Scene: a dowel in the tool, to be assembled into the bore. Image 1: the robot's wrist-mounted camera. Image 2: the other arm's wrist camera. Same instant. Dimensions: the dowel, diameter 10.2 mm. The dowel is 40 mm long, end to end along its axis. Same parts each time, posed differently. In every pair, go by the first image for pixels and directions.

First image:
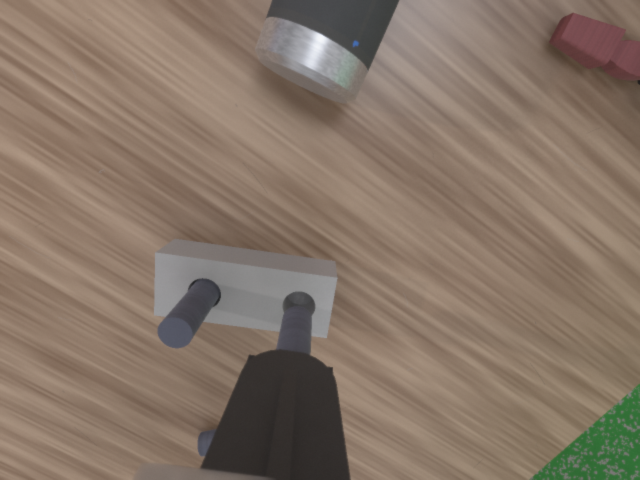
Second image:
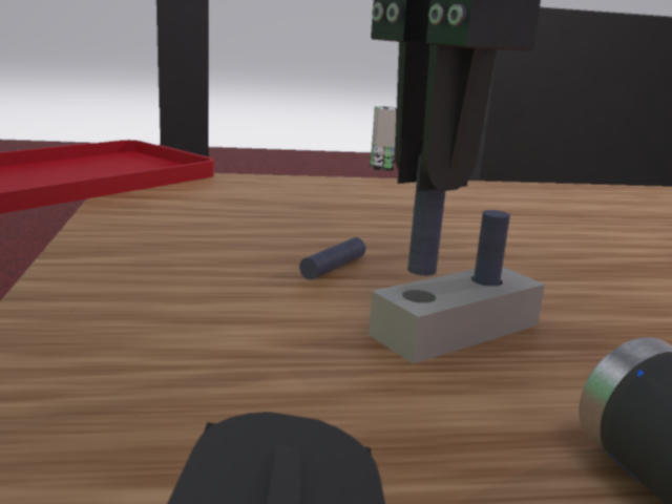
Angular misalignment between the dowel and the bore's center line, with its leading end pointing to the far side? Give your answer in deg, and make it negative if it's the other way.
0

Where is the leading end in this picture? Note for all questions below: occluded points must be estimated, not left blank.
[297, 319]

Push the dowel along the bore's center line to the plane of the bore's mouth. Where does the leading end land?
[298, 306]

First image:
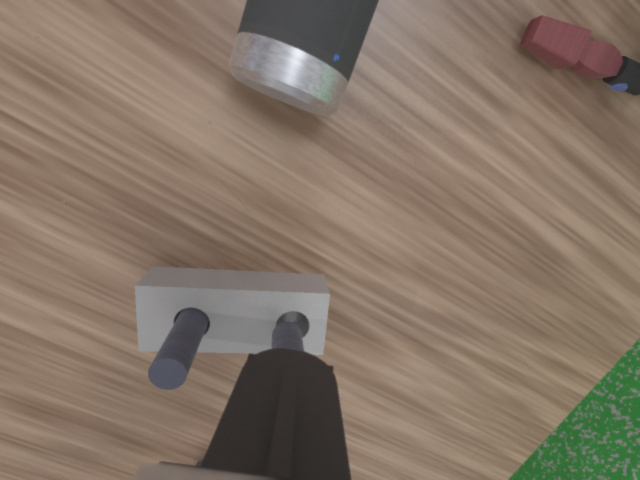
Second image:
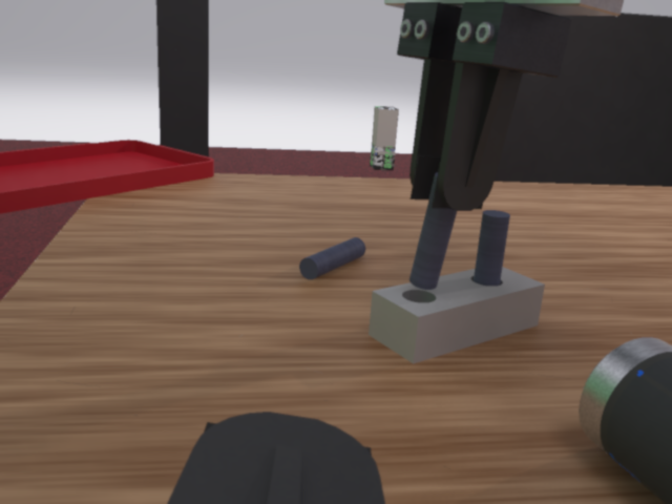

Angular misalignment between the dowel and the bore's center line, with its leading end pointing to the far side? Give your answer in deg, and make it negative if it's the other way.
+10

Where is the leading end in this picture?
[286, 335]

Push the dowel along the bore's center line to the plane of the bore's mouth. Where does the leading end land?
[286, 328]

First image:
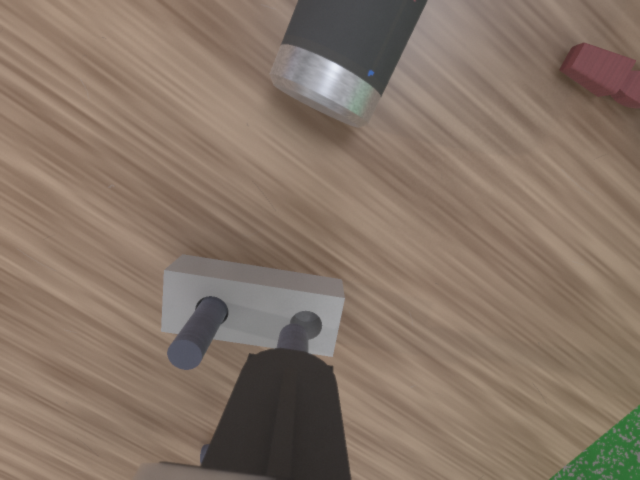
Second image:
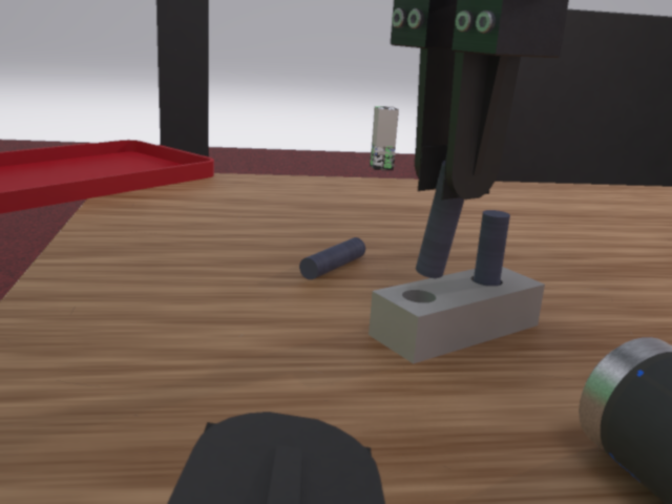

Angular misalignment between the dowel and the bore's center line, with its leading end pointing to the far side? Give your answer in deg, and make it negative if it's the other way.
+11

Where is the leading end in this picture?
[293, 337]

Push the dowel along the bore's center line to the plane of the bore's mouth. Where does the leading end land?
[295, 324]

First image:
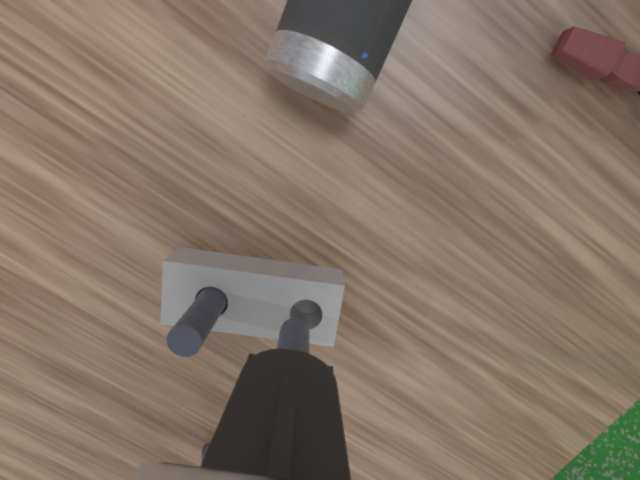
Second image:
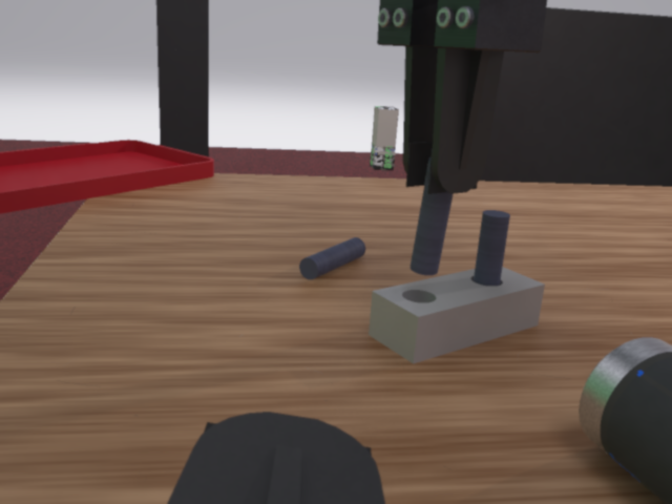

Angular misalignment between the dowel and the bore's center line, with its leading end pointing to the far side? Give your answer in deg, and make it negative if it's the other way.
+6

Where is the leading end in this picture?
[294, 332]

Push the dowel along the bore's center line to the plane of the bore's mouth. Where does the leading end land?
[296, 319]

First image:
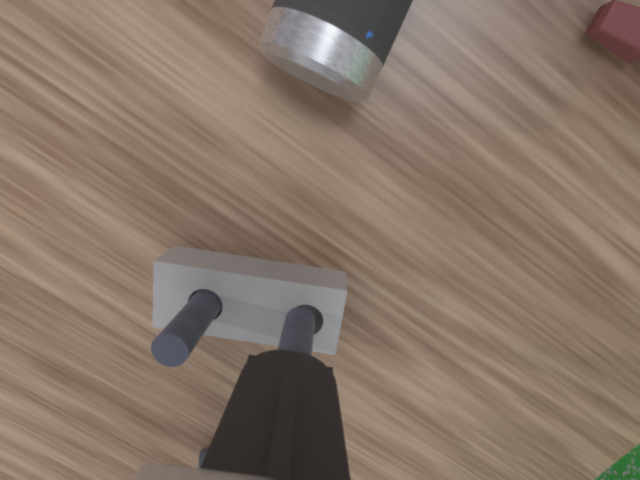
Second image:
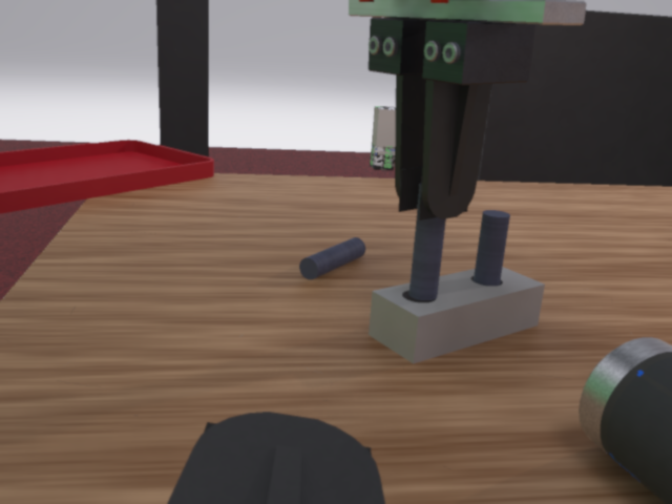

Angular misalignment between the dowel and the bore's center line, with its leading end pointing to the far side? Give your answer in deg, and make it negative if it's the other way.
0

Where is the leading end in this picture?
[300, 320]

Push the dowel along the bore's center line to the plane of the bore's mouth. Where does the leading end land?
[300, 319]

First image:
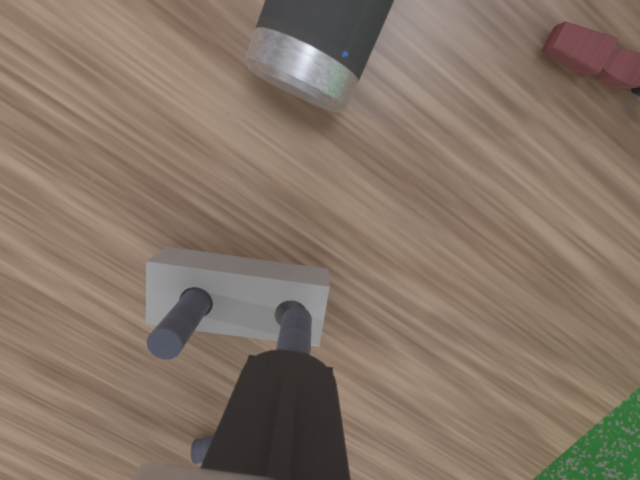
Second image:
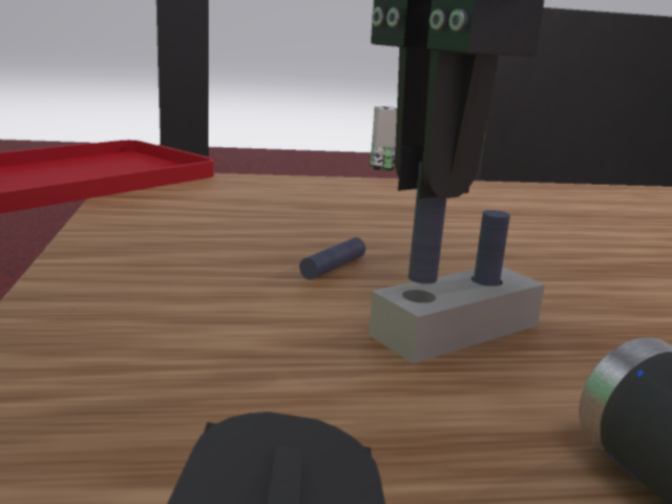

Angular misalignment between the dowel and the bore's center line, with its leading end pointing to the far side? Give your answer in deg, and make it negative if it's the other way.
0

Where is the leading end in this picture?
[297, 319]

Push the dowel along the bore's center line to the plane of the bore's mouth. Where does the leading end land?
[298, 308]
